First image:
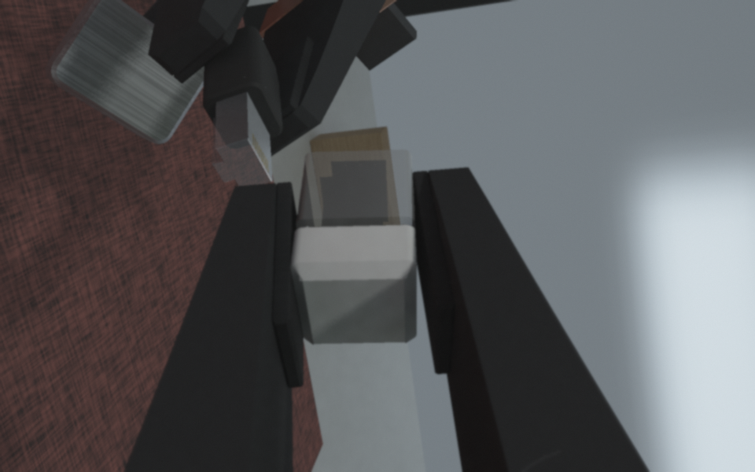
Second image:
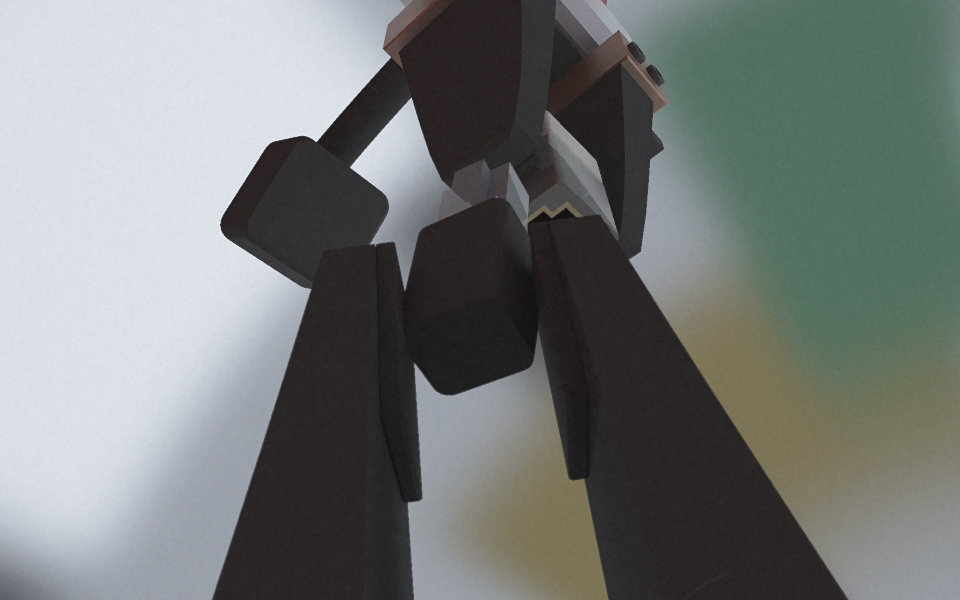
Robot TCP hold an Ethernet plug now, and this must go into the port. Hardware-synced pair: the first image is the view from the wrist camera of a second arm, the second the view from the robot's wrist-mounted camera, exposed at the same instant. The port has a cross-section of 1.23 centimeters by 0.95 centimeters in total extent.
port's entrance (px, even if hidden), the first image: [360, 192]
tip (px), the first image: [244, 166]
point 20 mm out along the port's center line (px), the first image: [363, 124]
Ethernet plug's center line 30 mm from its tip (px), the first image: [242, 77]
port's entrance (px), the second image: [552, 238]
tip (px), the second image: [486, 193]
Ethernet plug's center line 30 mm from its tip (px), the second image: [471, 309]
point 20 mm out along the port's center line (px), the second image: [567, 313]
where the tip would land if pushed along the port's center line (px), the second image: [481, 151]
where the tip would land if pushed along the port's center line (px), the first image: [234, 209]
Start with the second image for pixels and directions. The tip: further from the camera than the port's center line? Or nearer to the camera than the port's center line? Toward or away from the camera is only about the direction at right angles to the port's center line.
nearer
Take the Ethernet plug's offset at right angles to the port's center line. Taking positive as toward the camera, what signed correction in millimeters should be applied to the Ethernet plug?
-20.7 mm
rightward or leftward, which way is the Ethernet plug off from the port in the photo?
leftward
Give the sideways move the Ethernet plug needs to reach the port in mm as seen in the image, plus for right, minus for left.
+9.6 mm
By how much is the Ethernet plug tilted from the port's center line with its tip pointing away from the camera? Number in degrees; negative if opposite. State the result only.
6
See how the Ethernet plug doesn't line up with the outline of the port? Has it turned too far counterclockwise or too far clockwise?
clockwise
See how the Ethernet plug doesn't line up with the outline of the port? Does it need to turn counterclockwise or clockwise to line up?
counterclockwise
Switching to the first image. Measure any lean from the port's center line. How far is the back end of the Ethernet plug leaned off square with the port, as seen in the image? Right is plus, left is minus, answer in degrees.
-9°
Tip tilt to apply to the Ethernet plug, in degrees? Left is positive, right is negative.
+9°
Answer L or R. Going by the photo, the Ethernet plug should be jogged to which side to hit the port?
R
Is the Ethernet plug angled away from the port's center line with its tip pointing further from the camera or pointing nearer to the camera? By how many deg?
0°
